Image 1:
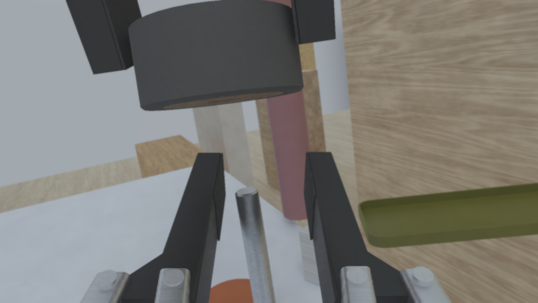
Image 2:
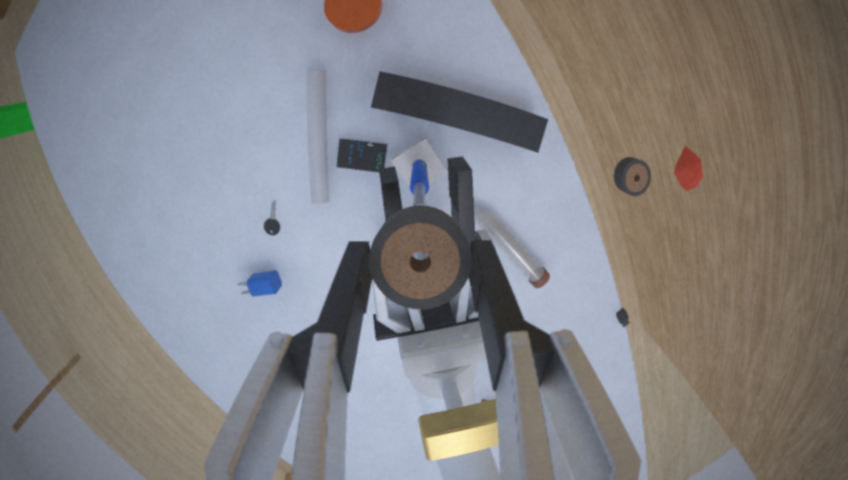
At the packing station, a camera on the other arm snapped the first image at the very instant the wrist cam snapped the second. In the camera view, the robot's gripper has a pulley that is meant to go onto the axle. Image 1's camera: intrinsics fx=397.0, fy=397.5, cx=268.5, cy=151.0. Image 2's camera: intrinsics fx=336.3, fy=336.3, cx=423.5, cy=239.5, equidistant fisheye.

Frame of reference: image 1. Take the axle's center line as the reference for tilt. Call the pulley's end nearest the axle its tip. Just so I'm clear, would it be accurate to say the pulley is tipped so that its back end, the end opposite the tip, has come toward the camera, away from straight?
No
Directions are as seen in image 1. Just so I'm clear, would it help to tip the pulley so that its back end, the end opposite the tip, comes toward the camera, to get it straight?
Yes
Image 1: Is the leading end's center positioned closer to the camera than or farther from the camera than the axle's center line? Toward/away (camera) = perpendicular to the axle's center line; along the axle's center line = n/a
closer
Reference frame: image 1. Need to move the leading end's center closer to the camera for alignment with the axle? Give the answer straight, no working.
no
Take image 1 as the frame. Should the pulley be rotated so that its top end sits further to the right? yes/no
no
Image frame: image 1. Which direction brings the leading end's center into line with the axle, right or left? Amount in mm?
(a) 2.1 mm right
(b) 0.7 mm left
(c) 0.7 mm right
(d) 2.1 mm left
a
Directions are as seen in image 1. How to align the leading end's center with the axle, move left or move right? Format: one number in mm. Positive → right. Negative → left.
2.1
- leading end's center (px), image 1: (224, 100)
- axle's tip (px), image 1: (246, 190)
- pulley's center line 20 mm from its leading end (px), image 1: (213, 25)
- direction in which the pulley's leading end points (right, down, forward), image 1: [0.13, 0.99, 0.09]
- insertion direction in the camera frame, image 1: [0.14, 0.96, 0.25]
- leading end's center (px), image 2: (420, 250)
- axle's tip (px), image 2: (419, 210)
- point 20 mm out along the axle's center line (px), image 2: (419, 222)
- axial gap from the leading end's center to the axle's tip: 30.0 mm
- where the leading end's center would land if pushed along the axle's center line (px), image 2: (420, 228)
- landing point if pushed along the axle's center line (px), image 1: (241, 203)
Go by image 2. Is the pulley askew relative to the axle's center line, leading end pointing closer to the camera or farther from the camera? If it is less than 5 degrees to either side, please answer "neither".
farther
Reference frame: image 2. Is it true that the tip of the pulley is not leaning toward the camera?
Yes
